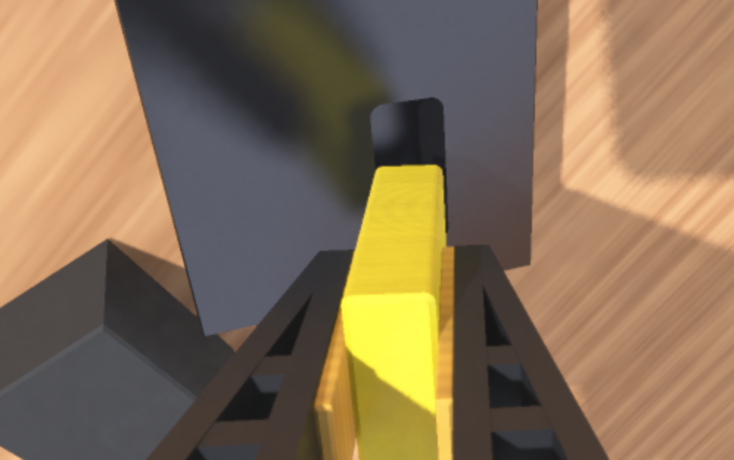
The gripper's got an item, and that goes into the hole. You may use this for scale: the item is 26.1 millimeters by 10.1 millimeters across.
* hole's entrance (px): [411, 176]
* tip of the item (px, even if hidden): [414, 242]
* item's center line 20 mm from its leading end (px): [406, 305]
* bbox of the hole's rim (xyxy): [369, 95, 449, 251]
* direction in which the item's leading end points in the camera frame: [-0.07, -0.41, 0.91]
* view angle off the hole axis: 33°
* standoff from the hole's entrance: 14 mm
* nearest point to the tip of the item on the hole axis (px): [435, 220]
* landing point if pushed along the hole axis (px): [392, 197]
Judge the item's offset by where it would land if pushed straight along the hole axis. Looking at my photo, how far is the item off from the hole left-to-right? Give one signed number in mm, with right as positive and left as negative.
-5 mm
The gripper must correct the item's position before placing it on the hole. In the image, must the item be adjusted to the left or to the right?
To the right
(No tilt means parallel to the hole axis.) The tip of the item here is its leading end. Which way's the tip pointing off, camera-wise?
Away from the camera.
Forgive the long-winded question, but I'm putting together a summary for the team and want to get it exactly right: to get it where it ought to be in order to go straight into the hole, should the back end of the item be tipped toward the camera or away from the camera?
Away
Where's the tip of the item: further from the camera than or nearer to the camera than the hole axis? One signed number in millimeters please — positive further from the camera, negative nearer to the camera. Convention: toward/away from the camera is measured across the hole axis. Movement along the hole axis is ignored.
2
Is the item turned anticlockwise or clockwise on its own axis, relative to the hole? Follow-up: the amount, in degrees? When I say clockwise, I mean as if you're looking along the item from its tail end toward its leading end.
clockwise, 1°
